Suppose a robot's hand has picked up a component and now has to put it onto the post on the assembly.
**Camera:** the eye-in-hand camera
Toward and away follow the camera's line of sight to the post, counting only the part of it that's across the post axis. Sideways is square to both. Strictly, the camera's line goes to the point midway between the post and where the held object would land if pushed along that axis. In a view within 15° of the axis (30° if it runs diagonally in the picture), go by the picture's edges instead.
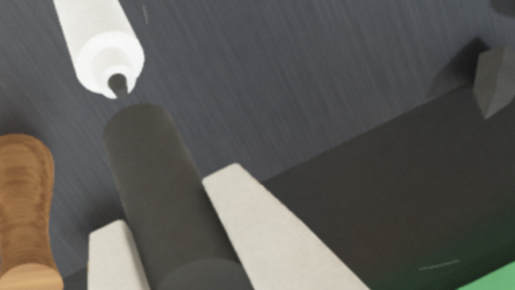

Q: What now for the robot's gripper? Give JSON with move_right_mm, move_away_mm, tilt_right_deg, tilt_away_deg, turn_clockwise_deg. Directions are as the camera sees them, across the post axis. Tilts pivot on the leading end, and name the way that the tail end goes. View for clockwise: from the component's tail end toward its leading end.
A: {"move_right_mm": 0.0, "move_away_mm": 0.0, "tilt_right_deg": 0, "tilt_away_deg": 0, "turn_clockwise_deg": 0}
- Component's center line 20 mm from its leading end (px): (164, 198)
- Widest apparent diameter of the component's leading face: 74 px
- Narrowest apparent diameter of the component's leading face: 59 px
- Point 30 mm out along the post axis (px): (156, 179)
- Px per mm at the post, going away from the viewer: 4.3
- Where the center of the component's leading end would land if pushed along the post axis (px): (122, 94)
